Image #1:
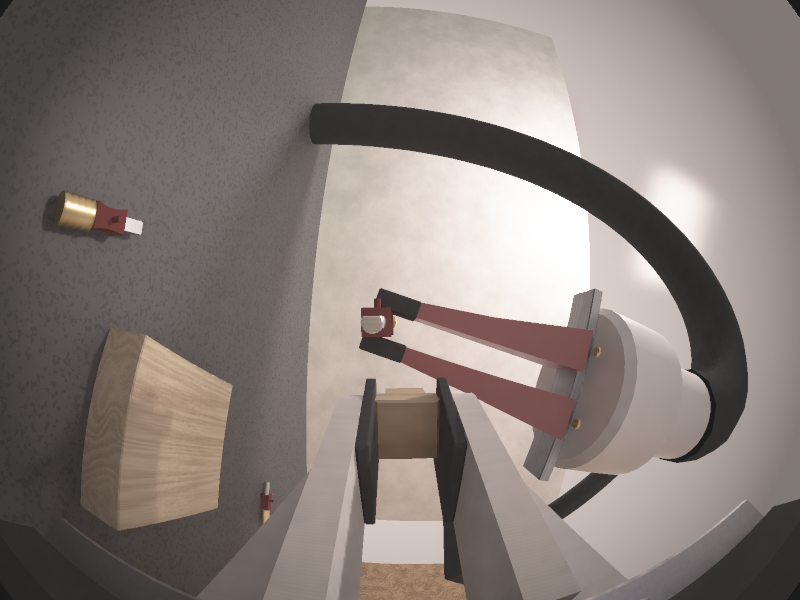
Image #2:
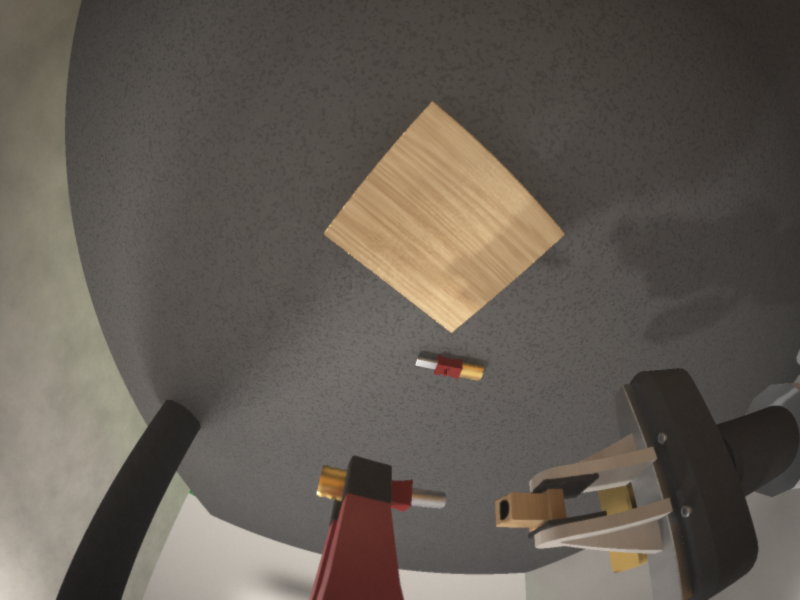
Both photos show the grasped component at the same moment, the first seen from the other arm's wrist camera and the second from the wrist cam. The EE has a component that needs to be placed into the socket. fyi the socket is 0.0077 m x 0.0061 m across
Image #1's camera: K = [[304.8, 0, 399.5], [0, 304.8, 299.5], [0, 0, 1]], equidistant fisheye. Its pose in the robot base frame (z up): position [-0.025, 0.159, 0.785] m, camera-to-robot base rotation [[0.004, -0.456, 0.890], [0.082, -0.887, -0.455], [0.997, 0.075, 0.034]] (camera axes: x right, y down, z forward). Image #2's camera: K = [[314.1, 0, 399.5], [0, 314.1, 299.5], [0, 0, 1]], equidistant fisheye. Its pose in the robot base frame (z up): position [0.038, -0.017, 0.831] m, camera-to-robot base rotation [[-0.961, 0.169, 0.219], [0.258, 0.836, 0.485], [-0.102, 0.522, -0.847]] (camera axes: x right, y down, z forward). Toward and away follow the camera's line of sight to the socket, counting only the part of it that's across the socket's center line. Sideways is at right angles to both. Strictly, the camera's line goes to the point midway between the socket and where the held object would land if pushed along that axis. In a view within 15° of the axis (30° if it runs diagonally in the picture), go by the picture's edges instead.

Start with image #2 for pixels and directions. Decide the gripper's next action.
Tilt the component's back end 3° toward the top of the picture, pivoting on its tip. Move the component 1.7 mm toward the bottom of the picture and 26.4 mm nearer to the camera. Then guide it straight in.
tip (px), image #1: [371, 322]
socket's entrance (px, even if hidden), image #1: [404, 405]
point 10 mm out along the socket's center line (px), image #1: [403, 398]
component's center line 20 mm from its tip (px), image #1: [377, 322]
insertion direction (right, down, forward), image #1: [0.01, -0.12, -0.99]
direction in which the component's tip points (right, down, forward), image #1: [-0.02, -0.07, -1.00]
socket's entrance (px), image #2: [503, 509]
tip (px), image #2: [443, 499]
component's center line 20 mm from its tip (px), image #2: [395, 494]
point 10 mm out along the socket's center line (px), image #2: [478, 508]
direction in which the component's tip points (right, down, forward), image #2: [0.96, 0.26, 0.11]
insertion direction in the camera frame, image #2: [0.94, 0.31, 0.11]
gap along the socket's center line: 11.9 mm
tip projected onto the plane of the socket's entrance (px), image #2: [469, 503]
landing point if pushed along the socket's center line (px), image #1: [368, 320]
